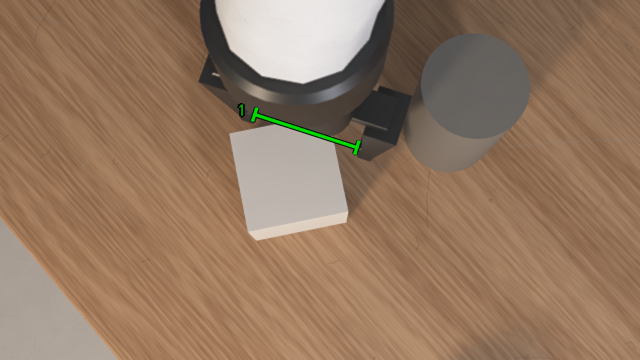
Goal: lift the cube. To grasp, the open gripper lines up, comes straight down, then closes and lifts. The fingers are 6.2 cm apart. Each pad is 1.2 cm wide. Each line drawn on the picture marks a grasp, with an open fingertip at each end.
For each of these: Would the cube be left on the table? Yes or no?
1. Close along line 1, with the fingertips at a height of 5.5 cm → Yes
